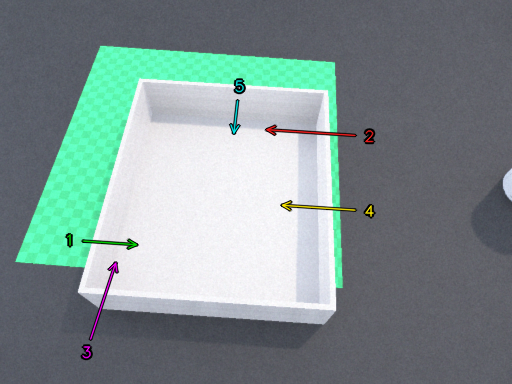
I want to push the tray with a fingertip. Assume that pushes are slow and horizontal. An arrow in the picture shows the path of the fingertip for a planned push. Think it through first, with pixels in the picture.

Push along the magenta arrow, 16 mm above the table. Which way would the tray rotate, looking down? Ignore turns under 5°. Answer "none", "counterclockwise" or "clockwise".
Center of mass: (224, 195)
Path: (90, 339) to (115, 263)
Looking along the push, its line passes 81 mm left of the center of mass.
Pushing on the left turns it clockwise.
Answer: clockwise
